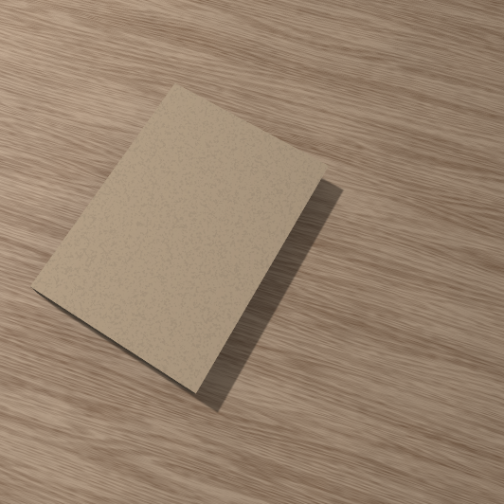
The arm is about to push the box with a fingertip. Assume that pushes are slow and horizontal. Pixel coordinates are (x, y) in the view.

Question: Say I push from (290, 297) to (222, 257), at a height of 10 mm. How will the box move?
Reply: It slides along with almost no turn.

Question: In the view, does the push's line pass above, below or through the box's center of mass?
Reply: Through it

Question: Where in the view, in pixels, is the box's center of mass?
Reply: (183, 229)

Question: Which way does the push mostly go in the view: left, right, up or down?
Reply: left
